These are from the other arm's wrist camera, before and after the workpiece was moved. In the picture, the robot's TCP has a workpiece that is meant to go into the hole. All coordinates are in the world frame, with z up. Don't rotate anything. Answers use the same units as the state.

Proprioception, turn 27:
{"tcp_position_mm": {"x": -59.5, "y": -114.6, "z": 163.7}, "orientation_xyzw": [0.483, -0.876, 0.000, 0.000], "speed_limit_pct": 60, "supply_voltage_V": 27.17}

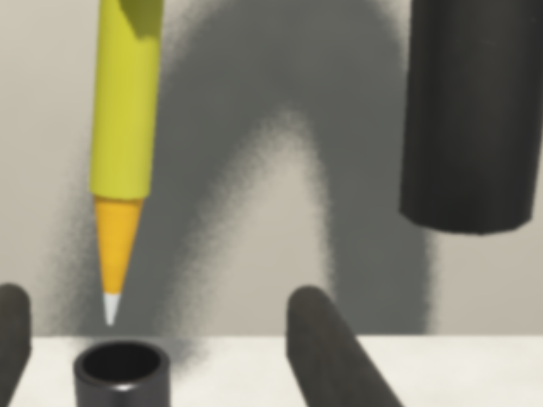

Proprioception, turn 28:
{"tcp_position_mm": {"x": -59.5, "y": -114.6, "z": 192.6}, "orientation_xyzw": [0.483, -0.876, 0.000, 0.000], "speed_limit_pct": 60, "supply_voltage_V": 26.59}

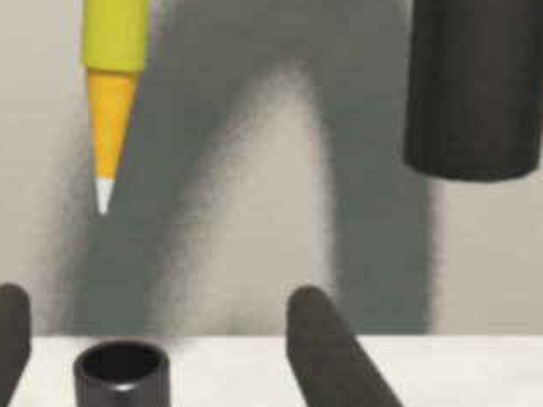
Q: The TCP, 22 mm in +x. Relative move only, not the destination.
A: {"x": 22.0, "y": 0.0, "z": 0.0}
